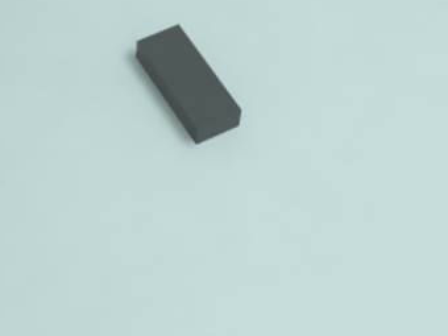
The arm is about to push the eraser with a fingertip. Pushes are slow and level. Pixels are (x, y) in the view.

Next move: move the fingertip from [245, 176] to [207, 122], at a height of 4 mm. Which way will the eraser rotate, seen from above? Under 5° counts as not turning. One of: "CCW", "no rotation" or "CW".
no rotation
